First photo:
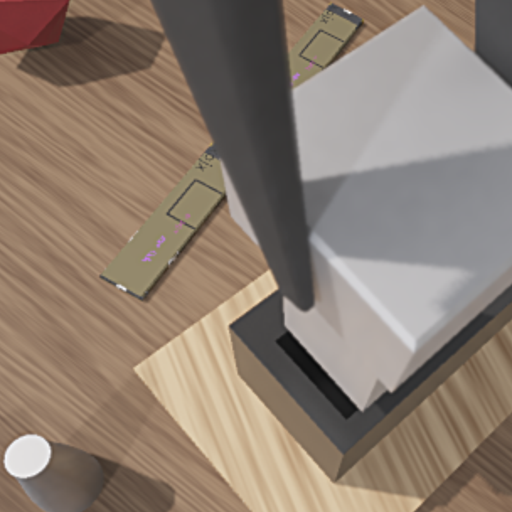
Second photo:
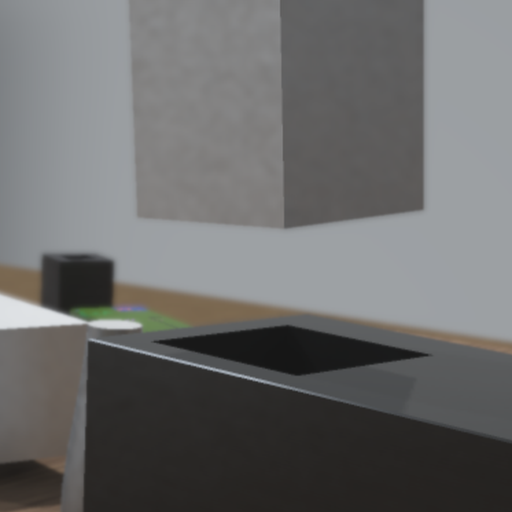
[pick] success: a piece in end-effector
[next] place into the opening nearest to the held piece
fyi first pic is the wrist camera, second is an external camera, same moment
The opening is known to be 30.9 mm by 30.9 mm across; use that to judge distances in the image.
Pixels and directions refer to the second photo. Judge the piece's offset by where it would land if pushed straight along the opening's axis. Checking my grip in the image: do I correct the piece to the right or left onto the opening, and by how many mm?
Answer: Right, 3 mm

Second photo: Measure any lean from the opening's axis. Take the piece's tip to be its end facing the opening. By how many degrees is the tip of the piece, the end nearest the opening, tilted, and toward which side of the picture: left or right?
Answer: 4° to the right

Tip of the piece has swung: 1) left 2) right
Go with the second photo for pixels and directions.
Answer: 2

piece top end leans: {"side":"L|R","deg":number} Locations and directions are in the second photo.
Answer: {"side":"L","deg":4}

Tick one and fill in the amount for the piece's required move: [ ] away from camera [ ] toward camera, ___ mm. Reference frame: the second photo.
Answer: Away from camera, 3 mm

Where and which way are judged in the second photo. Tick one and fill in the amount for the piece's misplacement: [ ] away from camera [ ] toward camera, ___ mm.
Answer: Toward camera, 3 mm
